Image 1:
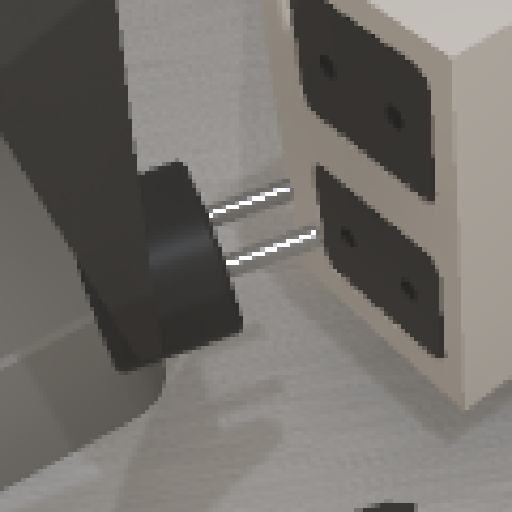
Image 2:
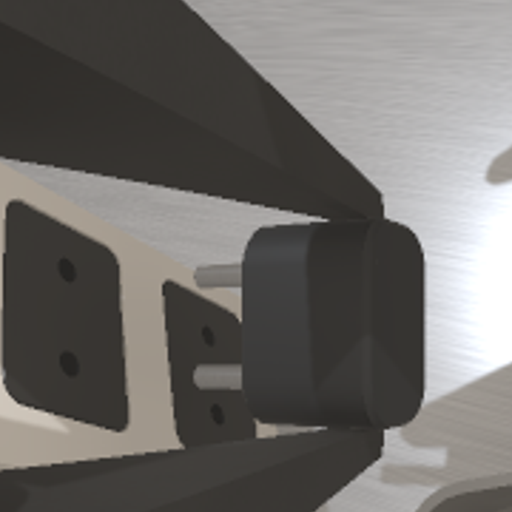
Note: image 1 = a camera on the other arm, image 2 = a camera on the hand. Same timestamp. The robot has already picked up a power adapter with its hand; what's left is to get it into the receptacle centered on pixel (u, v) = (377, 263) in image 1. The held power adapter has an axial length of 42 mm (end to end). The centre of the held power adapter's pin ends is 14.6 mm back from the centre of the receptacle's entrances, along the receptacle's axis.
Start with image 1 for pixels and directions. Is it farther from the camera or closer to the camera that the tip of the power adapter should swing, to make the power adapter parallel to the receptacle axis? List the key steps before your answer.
If it were straight, the power adapter would be seen about 69° from end-on
It's seen about 83° from end-on
Its back end leans 83 - 69 = 14° farther from the camera, so its tip points closer to the camera
So: Farther

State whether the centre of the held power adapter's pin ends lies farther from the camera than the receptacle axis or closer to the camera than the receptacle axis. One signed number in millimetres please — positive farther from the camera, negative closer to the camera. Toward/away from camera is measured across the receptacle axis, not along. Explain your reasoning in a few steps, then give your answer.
Image 1: tip at [304, 211], receptacle at [377, 263]
Image 2: tip at [198, 326], receptacle at [212, 374]
Let g be the gap along the axis, d the offset away from image 1's camera, and s the offset downward in image 1
s ≈ -16.0 mm
In image 1 it looks 6.1 mm out along the axis: 0.92 g + 0.39 d + 0.01 s = 6.1
In image 2 it looks -9.6 mm across the axis (down is positive): 0.9 d - 0.44 s = -9.6
Solving: g = 14.6 mm, d = -18.5 mm
So: -18.5

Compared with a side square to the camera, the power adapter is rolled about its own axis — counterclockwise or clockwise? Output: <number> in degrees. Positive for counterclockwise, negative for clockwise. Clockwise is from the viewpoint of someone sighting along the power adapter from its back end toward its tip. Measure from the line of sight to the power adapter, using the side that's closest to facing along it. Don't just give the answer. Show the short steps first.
Across its tip, its midline runs from [301, 201] to [306, 220]
Square to the camera, that would run from [300, 200] to [307, 222]
So it's rolled about 30° clockwise
So: -30

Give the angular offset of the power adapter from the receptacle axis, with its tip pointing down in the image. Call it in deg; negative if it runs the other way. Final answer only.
13

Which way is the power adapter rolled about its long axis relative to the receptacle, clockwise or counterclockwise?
Counterclockwise

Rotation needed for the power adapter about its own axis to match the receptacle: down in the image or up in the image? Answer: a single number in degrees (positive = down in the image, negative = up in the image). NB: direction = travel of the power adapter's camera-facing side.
16
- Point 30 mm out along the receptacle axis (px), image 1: [258, 341]
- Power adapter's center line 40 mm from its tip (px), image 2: [390, 324]
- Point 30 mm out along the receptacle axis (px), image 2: [327, 331]
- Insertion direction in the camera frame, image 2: [-0.89, 0.32, 0.33]
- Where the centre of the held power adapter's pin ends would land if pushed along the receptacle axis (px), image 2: [142, 350]
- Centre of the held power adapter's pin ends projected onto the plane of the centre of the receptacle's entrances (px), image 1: [365, 173]

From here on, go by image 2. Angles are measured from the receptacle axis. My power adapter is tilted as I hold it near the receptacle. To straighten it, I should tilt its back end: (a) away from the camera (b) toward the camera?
a

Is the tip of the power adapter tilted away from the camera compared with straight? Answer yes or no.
yes

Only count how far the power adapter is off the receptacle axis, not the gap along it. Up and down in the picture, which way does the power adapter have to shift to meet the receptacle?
Down
